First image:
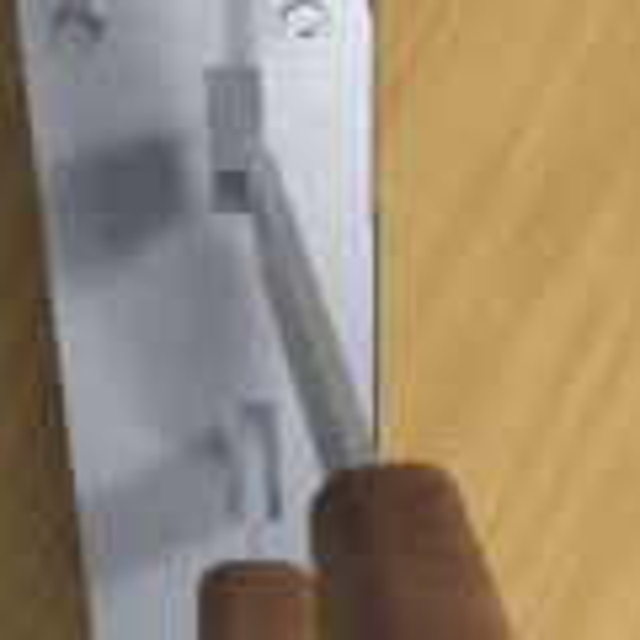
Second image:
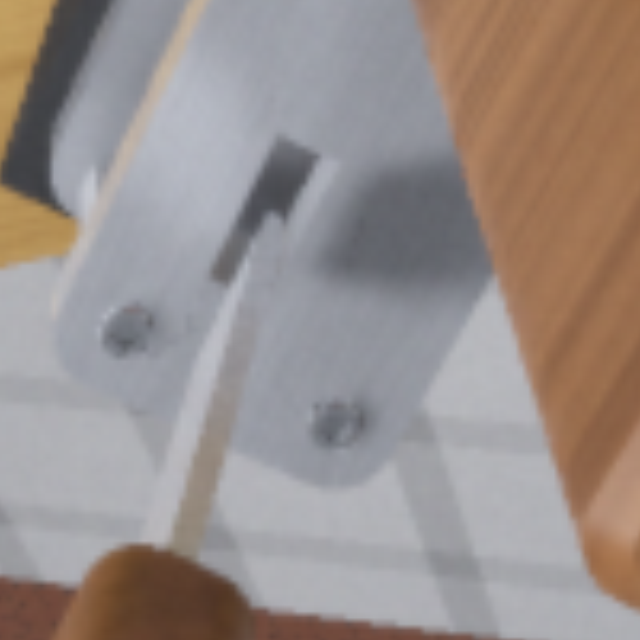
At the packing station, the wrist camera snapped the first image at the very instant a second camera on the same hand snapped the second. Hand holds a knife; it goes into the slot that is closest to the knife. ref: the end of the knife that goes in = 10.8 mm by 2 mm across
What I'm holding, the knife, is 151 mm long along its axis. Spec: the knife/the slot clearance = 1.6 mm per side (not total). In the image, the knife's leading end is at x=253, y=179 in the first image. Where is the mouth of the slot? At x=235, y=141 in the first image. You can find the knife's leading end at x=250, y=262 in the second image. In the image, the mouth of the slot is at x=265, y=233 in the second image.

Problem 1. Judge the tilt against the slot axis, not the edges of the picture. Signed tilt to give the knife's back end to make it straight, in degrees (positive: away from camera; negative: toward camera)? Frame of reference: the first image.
+6°
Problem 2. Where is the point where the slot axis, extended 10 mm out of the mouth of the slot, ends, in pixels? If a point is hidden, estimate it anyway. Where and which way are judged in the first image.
x=237, y=204
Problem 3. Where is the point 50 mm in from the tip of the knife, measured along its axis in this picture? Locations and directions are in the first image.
x=352, y=476
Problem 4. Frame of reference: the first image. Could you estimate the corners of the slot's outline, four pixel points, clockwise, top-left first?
x=201, y=65, x=261, y=65, x=268, y=214, x=211, y=214
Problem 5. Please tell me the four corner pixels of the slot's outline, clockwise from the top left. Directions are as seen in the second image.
x=278, y=135, x=338, y=163, x=252, y=328, x=193, y=302
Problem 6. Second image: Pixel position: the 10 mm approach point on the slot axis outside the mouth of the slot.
x=272, y=281
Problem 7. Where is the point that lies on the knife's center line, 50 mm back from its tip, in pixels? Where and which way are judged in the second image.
x=160, y=575
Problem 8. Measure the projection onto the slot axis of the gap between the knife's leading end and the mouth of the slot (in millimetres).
7 mm
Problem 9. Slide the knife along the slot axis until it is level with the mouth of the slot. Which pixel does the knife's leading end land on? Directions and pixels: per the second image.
x=246, y=230
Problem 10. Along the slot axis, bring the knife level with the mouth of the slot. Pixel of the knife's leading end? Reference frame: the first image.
x=252, y=137
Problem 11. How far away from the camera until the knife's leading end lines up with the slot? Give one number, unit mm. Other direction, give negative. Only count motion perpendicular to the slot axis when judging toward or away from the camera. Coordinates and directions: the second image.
+1
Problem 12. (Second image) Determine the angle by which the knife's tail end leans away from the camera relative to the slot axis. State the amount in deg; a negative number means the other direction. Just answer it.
0
